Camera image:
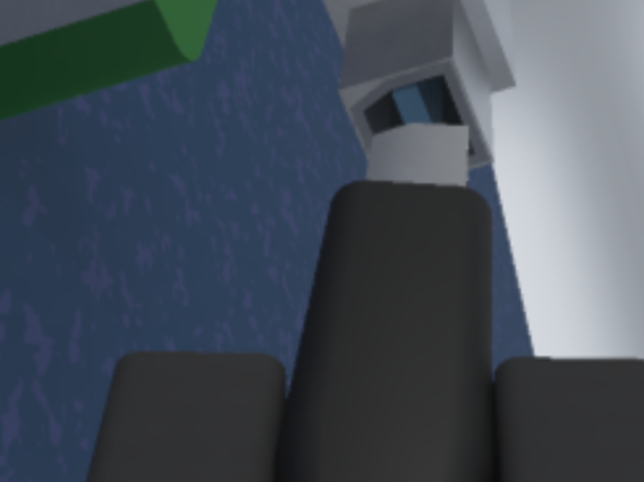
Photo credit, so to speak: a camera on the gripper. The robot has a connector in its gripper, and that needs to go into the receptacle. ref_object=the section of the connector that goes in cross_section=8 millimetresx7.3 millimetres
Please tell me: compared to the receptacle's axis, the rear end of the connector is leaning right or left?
Left
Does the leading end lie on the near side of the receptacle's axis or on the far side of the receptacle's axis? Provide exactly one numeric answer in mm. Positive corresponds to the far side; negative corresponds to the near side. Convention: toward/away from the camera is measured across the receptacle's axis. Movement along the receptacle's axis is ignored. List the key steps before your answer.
Leading end at (419, 169), receptacle at (416, 126)
Gap along the axis ≈ 8.3 mm
Pushed straight in, it lands at (421, 106)
Its miss has a component of 20.9 px to the near side
Scale that way ≈ 10.31 px/mm
Offset = 20.9 / 10.31 = 2.0 mm
So: -2.0
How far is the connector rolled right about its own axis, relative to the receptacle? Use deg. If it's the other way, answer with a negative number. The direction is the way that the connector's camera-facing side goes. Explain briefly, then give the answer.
Across its leading end, its midline runs from (372, 166) to (467, 172)
Matched to the receptacle, that would run from (375, 182) to (464, 156)
So it's rolled about 21° right
So: 21
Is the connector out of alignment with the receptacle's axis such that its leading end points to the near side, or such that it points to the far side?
Far side
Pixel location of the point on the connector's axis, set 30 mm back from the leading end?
(387, 472)
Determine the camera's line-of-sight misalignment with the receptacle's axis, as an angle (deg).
35°
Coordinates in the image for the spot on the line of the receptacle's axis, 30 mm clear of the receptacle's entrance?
(405, 422)
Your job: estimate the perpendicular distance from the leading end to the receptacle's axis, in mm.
2.1 mm
